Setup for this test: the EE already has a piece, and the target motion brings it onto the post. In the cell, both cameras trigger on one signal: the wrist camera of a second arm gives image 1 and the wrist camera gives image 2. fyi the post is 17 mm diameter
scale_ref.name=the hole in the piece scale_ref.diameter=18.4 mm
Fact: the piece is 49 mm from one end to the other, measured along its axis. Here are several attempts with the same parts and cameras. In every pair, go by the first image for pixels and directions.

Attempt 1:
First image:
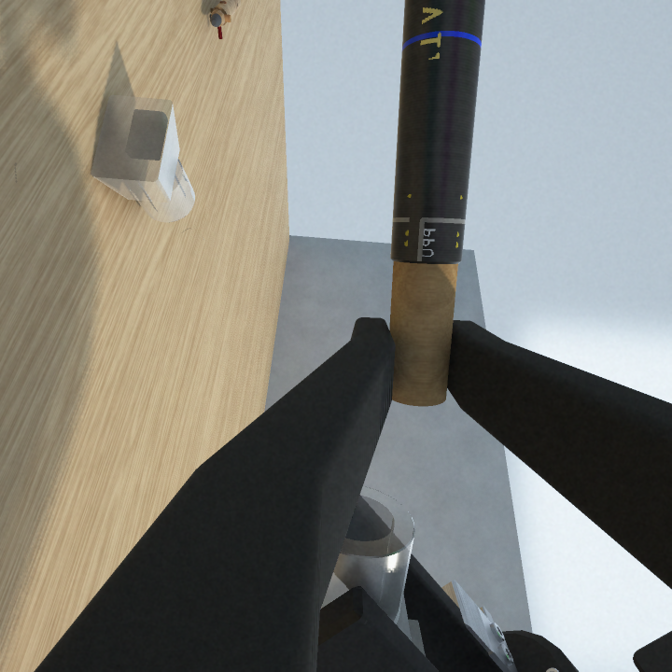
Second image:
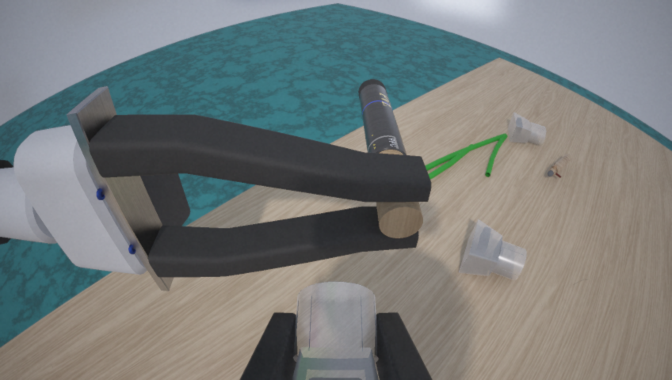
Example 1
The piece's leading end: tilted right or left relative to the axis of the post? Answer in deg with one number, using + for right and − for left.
+6
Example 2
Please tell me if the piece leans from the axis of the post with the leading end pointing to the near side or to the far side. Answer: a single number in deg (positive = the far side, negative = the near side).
+1
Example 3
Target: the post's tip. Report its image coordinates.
(415, 395)
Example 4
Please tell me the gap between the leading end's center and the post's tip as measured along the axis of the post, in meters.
0.0225

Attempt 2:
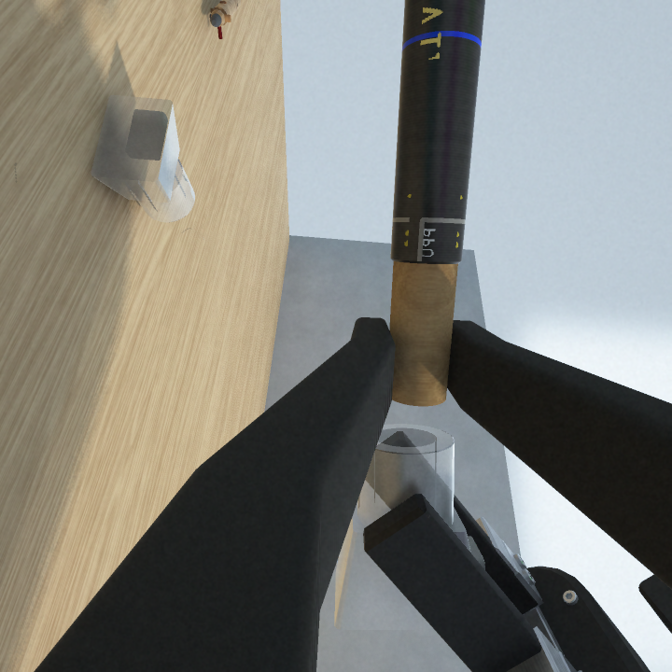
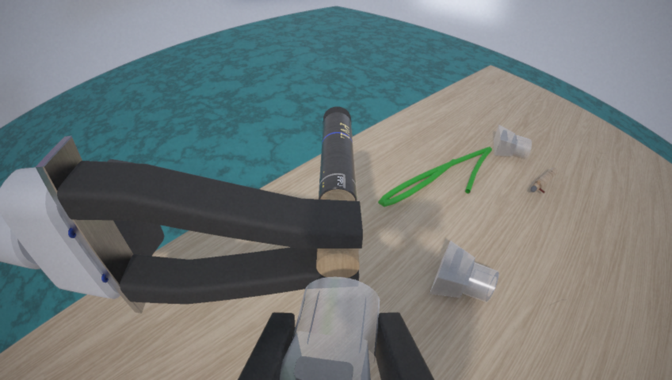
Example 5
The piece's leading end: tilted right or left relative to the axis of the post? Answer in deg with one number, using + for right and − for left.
-4
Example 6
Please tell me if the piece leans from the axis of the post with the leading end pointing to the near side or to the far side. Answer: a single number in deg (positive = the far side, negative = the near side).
+8
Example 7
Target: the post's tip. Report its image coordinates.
(415, 395)
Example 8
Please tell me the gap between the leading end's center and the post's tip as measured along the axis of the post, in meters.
0.0137

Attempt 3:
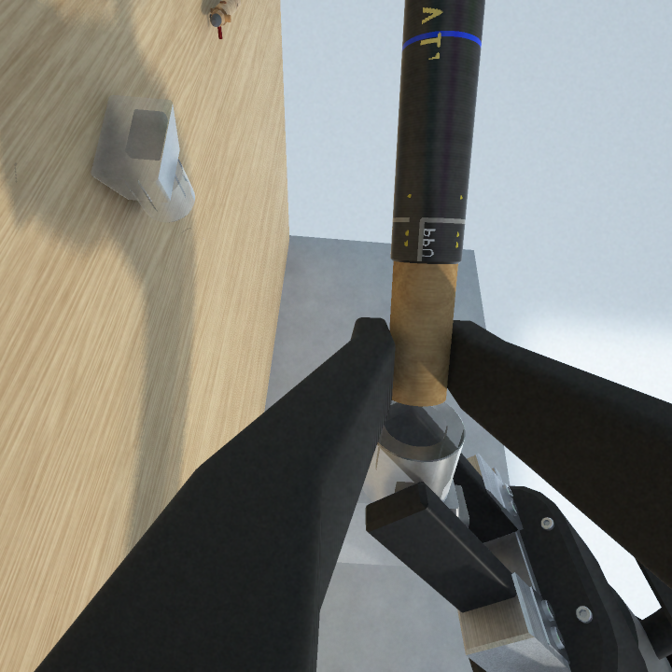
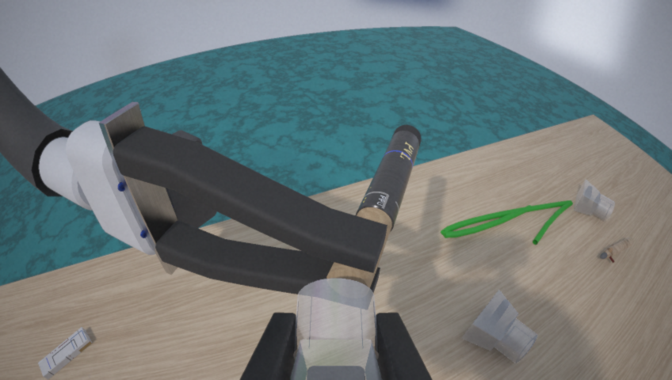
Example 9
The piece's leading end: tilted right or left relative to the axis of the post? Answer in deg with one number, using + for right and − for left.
+6
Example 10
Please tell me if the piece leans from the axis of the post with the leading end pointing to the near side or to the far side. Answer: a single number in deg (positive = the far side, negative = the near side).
-20
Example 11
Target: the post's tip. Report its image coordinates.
(415, 395)
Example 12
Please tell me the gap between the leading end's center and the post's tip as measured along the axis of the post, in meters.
0.0076

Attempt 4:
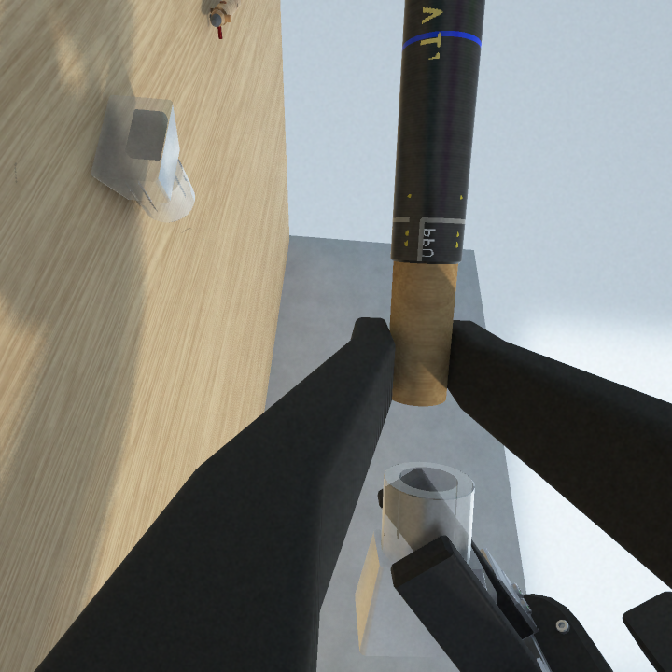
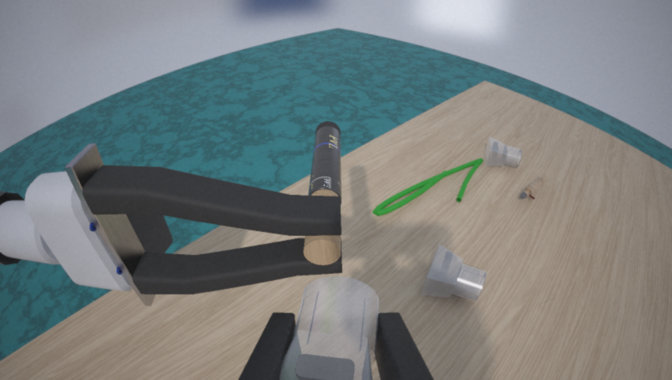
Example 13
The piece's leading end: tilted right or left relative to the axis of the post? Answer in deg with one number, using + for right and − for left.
-1
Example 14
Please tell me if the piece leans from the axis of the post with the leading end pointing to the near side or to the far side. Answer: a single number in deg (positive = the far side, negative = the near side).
+7
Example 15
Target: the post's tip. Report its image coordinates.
(415, 395)
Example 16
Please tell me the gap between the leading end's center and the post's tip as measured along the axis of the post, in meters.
0.0312

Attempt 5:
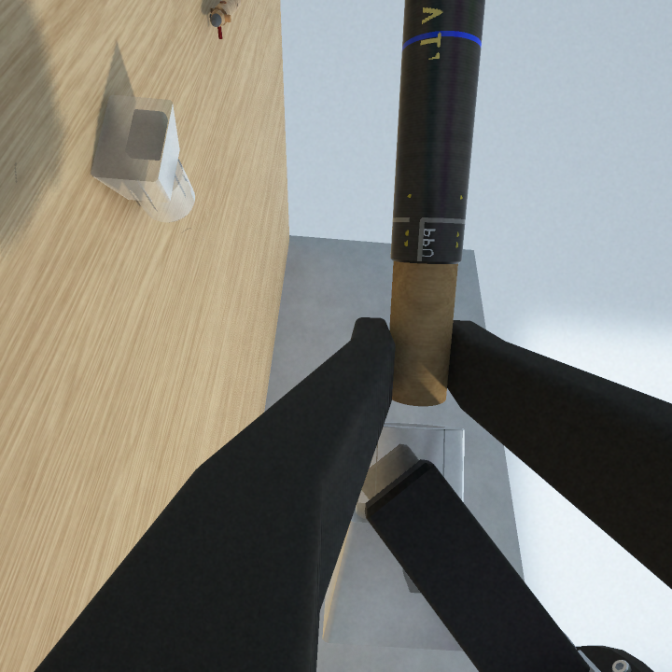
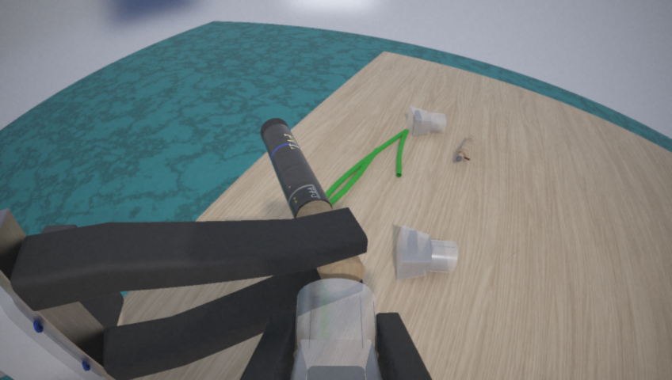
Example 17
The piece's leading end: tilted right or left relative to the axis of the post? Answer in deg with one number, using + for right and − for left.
-2
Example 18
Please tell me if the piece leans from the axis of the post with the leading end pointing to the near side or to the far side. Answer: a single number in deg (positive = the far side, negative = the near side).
+21
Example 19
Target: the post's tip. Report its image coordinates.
(415, 395)
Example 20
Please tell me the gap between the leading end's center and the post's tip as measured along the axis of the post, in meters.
0.0065

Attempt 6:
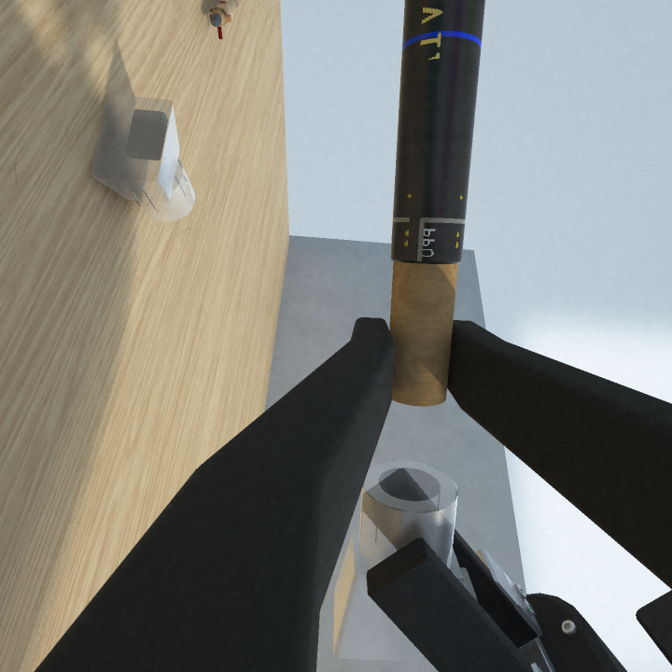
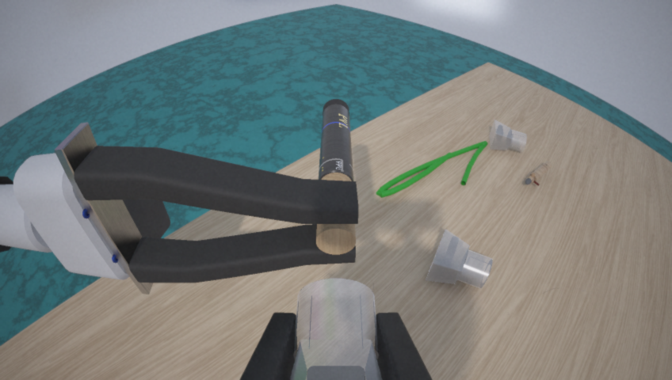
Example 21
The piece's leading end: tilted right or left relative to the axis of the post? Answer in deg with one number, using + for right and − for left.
0
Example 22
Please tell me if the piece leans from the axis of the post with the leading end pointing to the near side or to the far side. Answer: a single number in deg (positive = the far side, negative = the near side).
0
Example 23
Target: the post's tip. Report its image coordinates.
(415, 395)
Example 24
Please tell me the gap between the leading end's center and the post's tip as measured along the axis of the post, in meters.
0.0281
